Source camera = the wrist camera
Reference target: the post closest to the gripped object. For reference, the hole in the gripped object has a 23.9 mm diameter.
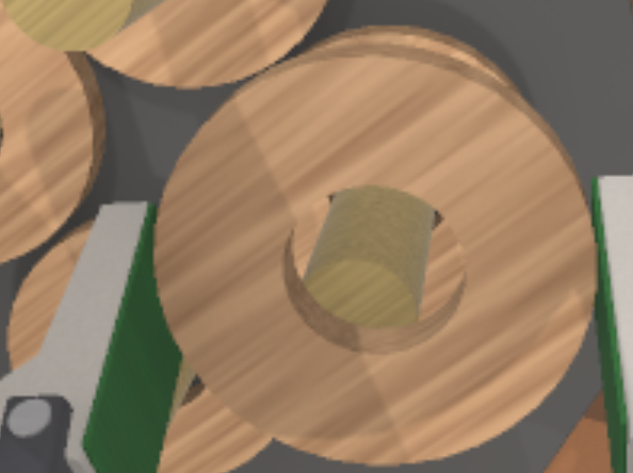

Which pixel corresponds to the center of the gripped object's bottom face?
[379, 249]

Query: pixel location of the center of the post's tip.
[354, 318]

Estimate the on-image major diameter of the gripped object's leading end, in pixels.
424

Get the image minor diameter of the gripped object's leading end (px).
388

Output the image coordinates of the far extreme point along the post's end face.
[340, 373]

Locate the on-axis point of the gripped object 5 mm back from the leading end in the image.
[375, 264]

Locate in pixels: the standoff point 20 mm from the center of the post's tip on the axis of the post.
[335, 392]

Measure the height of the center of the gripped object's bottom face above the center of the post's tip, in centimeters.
0.20

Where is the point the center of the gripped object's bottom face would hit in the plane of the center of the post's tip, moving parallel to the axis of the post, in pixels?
[381, 243]

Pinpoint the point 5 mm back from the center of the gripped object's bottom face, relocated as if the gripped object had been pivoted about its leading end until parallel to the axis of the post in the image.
[375, 264]

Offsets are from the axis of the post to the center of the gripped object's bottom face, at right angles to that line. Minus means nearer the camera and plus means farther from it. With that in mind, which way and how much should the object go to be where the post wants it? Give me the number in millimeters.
+12.2 mm

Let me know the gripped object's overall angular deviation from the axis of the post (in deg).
0
